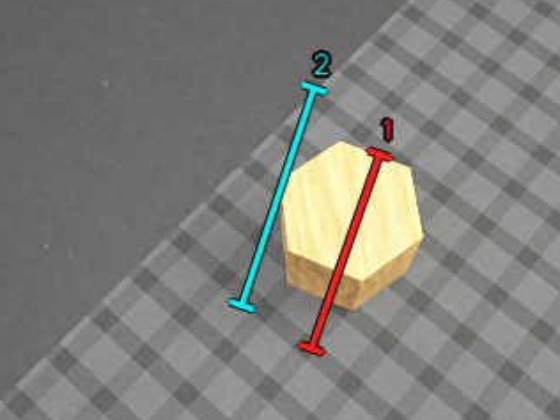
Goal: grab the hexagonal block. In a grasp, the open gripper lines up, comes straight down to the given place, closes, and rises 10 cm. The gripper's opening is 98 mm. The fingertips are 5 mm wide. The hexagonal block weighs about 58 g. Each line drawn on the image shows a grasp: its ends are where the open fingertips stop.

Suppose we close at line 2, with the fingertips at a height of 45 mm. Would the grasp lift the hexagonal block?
No.
